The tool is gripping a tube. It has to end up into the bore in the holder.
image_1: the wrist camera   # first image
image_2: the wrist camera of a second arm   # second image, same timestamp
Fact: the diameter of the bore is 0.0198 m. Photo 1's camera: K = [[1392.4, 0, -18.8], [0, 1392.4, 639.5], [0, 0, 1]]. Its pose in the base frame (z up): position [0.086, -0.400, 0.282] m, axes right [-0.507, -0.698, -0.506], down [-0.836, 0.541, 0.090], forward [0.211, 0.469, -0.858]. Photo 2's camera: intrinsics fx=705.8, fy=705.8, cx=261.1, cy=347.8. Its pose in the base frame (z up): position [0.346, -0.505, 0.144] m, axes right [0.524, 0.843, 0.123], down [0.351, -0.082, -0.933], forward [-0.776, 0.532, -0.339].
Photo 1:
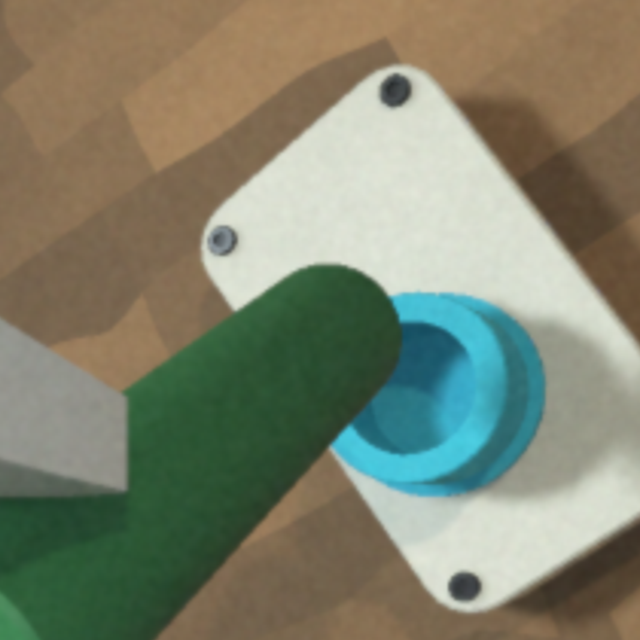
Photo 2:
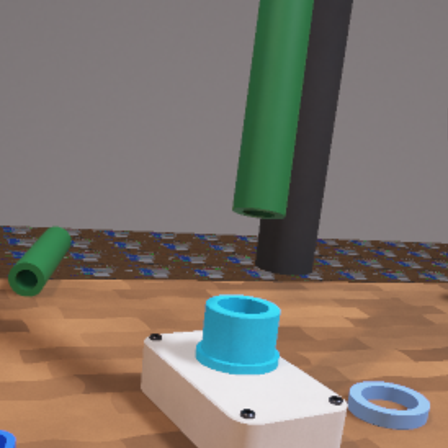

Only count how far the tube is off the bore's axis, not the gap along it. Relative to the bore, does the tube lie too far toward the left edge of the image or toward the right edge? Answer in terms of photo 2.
It lies too far toward the right edge.
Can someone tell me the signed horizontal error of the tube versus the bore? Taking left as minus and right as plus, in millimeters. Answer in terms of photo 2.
+1.5 mm
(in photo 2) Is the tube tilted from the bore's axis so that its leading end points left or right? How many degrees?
1 degree left
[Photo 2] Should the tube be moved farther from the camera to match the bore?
Yes
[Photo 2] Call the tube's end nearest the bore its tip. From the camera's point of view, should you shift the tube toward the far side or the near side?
The far side
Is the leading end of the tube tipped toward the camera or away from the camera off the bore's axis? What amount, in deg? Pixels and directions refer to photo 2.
19 degrees toward
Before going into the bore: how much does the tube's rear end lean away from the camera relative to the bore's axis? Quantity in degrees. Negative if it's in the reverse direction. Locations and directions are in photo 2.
19
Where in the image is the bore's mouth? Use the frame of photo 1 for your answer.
[407, 388]
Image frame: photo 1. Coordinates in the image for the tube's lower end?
[326, 338]
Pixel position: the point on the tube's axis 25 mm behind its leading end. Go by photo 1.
[266, 392]
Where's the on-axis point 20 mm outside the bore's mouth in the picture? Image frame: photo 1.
[372, 379]
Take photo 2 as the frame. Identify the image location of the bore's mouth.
[243, 305]
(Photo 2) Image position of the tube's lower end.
[258, 213]
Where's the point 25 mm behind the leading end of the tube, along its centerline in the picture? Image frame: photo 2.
[267, 143]
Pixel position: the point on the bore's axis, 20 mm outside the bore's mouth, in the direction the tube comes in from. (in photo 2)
[249, 253]
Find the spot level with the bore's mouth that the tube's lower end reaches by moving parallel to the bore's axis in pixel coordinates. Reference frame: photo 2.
[247, 309]
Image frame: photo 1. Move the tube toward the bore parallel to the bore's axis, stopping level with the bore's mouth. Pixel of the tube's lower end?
[396, 361]
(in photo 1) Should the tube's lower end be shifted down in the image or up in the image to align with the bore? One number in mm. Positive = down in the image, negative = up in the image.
4.1
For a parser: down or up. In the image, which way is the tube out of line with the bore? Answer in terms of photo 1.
up
